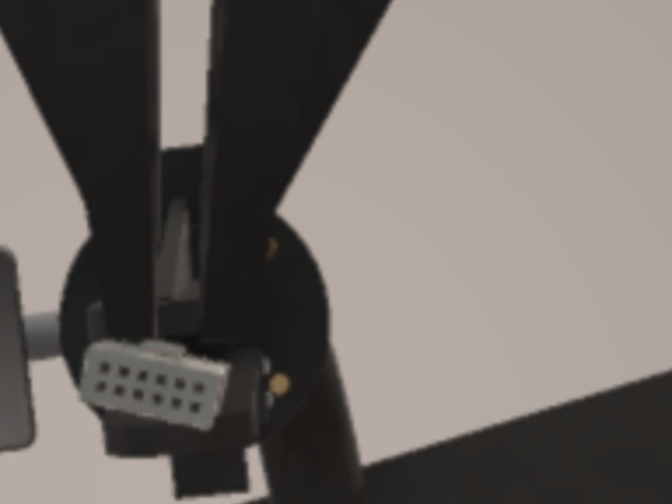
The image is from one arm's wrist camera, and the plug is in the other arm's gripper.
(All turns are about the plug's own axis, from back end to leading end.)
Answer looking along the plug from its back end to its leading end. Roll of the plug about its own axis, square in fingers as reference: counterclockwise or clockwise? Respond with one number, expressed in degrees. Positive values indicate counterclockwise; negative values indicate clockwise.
+19

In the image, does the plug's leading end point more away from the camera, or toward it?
toward

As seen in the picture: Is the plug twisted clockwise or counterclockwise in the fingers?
clockwise

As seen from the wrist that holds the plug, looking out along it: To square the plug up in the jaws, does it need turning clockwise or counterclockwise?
clockwise

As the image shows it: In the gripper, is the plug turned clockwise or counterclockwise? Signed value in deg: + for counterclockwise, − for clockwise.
-19
